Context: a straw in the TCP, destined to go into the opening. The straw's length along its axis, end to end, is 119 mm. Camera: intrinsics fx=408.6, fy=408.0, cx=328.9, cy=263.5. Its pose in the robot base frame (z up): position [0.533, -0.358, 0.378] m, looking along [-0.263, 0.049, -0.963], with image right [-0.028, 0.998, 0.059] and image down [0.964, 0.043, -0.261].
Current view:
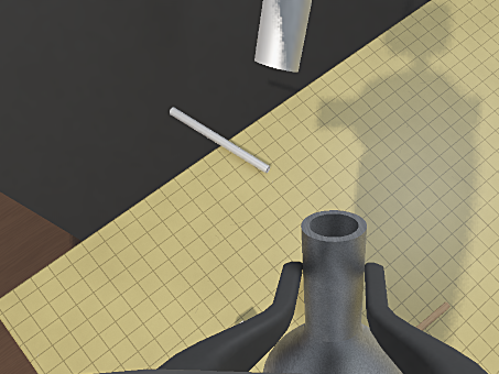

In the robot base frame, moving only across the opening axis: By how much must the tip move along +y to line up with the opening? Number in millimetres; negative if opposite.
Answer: 11.2
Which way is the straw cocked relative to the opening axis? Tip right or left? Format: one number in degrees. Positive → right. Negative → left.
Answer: -14.3
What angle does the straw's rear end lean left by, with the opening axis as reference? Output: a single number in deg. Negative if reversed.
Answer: -14.3
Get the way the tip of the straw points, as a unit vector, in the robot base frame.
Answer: [0.70, -0.18, -0.69]
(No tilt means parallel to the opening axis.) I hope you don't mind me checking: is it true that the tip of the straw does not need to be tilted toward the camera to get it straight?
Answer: Yes
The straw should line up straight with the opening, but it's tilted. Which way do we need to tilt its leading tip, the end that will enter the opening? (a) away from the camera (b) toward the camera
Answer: a
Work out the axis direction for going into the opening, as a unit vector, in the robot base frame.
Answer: [0.65, 0.06, -0.75]
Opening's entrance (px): (333, 224)
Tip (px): (276, 66)
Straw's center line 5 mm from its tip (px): (281, 37)
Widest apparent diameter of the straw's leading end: 45 px
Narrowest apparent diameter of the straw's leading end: 4 px
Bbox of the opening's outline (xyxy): [309, 213, 358, 237]
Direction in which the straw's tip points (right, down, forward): [-0.24, 0.85, 0.47]
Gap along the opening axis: 34.6 mm
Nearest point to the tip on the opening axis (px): (335, 65)
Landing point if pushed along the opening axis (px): (286, 225)
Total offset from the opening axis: 11.2 mm
